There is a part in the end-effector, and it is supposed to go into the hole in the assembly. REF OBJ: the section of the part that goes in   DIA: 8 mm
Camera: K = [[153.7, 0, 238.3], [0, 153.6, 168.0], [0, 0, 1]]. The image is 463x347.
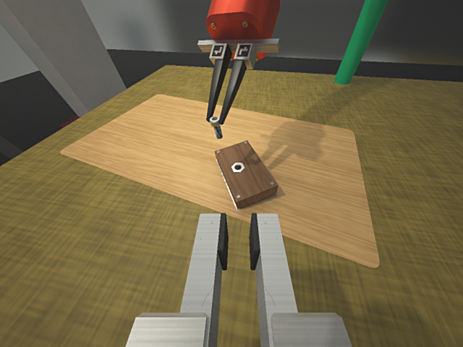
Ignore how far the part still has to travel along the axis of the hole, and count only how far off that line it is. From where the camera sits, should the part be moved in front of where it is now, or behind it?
in front
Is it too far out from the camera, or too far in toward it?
Too far out from the camera, 9.2 mm.
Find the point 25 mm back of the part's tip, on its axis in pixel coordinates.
[214, 119]
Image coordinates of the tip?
[219, 137]
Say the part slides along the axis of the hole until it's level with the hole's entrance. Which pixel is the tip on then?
[226, 164]
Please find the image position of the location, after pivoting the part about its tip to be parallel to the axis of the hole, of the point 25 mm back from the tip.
[215, 119]
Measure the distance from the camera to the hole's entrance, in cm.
22.1 cm
